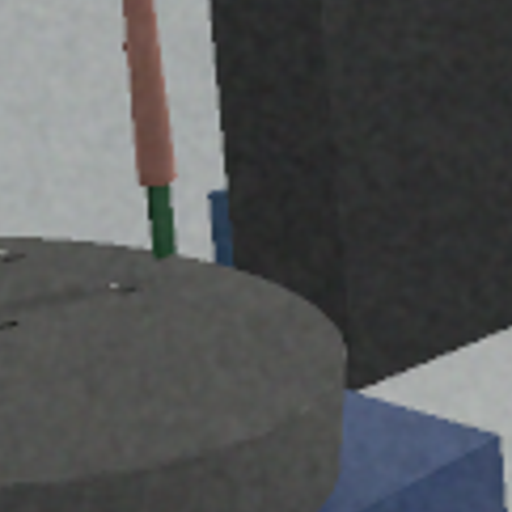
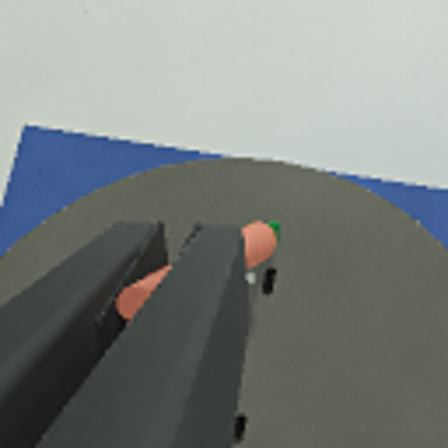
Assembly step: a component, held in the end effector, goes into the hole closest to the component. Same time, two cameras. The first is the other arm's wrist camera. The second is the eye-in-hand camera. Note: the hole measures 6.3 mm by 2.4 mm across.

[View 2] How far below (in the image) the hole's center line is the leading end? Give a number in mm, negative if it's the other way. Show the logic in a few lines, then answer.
Leading end at (274, 234), hole at (269, 281)
Gap along the axis ≈ 5.0 mm
Pushed straight in, it lands at (278, 236)
Its miss has a component of 44.8 px up in the image
Scale that way ≈ 4.49 px/mm
Offset = 44.8 / 4.49 = 10.0 mm
Final answer: -10.0

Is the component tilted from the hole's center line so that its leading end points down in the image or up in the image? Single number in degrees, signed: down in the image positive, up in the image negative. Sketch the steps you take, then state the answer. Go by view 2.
Leading end at (274, 234)
50 mm back along its center line: (208, 266)
If it were straight, that would be at (218, 207)
The difference has a component of 59.2 px down in the image
At about 6.24 px/mm, that's 59.2 / 6.24 = 9.5 mm
Its tail end leans asin(9.5 / 50) = 11° that way, so its leading end points up in the image
Final answer: -11

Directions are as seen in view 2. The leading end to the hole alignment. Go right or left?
Left

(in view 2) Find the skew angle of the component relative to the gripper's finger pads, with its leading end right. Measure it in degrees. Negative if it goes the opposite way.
0

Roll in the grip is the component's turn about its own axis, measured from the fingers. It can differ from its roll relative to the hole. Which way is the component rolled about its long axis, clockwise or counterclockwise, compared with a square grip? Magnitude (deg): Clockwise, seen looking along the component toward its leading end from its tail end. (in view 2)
Can't tell exactly from this view: probably between 21 degrees clockwise and 10 degrees counterclockwise. A closer look or another angle would help.
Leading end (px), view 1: (165, 255)
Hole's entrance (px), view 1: (129, 290)
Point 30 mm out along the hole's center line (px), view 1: (132, 135)
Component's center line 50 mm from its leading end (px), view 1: (138, 6)
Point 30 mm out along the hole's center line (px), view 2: (239, 275)
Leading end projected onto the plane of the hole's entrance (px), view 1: (164, 280)
